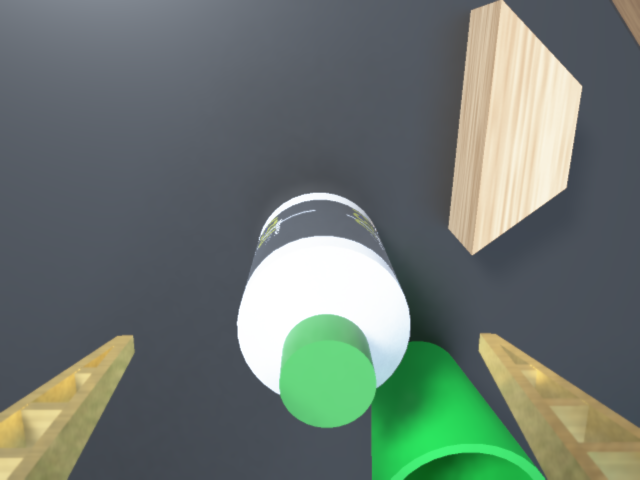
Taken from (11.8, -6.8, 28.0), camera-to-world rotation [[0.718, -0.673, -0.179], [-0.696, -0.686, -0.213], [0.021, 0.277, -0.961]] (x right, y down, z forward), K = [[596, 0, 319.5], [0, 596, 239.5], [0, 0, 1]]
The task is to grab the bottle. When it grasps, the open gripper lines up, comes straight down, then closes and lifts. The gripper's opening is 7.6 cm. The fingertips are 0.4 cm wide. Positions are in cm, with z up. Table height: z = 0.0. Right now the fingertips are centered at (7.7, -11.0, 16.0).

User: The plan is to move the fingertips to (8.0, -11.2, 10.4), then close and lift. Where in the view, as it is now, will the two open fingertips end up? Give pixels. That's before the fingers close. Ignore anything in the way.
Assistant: (196, 263) and (441, 262)

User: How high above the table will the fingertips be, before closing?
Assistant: 10.4 cm

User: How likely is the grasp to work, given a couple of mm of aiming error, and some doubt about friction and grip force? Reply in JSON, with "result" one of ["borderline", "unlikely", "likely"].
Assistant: {"result": "unlikely"}

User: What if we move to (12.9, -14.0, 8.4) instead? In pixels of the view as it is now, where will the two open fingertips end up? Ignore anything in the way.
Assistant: (369, 203) and (593, 203)

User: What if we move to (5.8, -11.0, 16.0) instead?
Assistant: (76, 400) and (413, 397)

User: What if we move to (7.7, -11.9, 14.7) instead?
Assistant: (176, 345) and (489, 343)
